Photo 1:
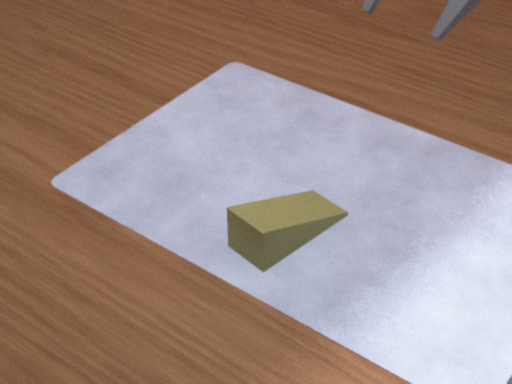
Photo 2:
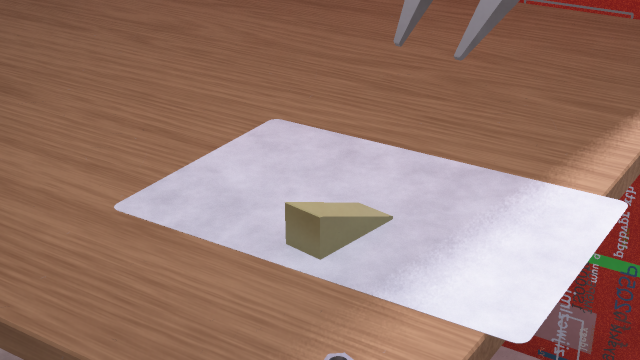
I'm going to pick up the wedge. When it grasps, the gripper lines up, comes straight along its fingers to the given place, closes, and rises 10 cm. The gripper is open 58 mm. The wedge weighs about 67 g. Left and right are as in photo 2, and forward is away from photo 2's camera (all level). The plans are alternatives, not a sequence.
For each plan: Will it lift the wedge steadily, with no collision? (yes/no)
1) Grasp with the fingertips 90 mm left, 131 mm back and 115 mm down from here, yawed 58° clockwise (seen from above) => no
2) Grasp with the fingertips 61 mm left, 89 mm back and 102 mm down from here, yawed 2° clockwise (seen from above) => no
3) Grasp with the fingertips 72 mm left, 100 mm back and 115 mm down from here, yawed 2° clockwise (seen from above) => yes
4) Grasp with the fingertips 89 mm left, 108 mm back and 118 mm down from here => yes
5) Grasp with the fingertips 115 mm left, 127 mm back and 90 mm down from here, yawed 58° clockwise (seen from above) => no
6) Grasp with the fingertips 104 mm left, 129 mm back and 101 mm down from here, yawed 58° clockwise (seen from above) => no
